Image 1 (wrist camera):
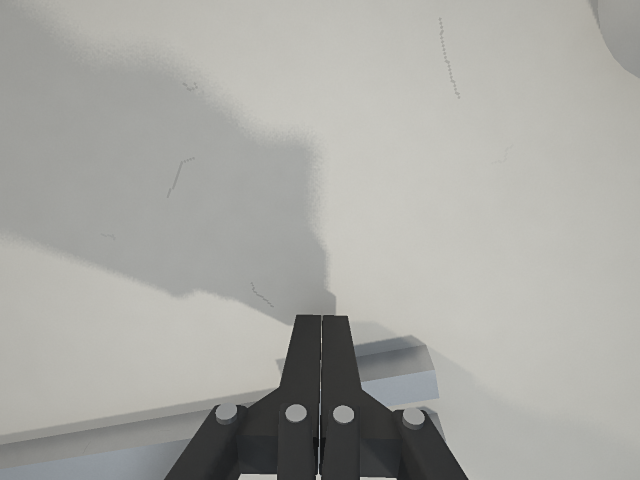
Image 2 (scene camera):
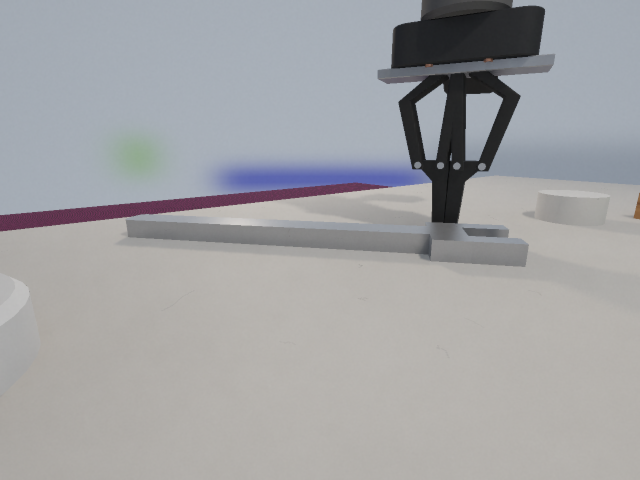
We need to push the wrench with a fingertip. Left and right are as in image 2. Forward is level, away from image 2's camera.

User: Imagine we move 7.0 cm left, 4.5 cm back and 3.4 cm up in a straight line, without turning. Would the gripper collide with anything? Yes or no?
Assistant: No
